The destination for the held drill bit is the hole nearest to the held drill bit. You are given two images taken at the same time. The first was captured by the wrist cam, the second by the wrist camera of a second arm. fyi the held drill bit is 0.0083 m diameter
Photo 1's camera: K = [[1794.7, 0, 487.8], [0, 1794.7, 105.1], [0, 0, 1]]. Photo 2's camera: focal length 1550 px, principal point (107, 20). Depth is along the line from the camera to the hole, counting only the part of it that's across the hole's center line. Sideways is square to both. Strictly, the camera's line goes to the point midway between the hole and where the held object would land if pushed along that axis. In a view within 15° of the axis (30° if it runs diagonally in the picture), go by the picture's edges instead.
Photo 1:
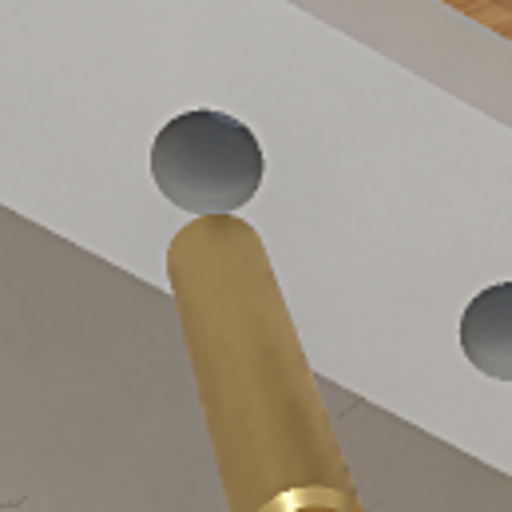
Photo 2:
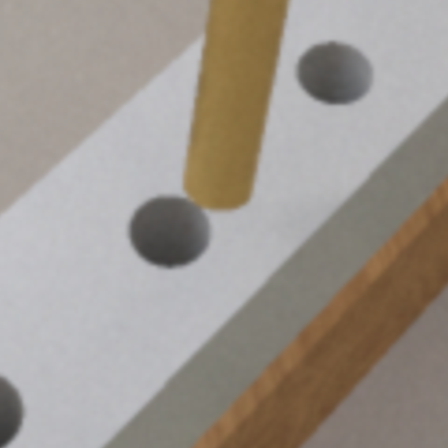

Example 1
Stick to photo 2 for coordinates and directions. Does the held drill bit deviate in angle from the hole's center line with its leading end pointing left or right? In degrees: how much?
left, 5°
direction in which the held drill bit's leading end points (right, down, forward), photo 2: [-0.08, 0.78, 0.62]
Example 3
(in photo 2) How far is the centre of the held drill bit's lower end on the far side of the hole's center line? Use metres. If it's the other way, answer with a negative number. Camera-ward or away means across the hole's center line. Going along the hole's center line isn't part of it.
0.0008
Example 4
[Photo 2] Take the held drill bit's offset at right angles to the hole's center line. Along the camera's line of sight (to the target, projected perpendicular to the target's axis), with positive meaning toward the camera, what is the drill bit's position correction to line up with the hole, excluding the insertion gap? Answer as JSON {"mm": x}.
{"mm": 0.8}
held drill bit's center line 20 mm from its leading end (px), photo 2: (239, 59)
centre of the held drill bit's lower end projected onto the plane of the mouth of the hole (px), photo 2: (214, 227)
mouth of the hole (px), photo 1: (206, 163)
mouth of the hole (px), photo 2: (169, 231)
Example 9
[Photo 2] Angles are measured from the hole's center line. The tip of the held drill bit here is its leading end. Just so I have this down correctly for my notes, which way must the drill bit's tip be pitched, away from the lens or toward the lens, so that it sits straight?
Away
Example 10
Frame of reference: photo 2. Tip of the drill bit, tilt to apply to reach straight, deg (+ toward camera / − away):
-15°
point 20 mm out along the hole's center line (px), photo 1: (168, 250)
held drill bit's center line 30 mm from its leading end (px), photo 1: (271, 433)
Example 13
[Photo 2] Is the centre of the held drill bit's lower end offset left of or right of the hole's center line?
right
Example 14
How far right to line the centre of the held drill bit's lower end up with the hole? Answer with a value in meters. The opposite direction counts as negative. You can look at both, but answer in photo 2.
-0.0054
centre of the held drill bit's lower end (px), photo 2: (216, 190)
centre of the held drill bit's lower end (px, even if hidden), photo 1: (214, 254)
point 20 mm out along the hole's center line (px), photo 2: (171, 142)
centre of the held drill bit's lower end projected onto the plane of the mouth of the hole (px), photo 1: (228, 217)
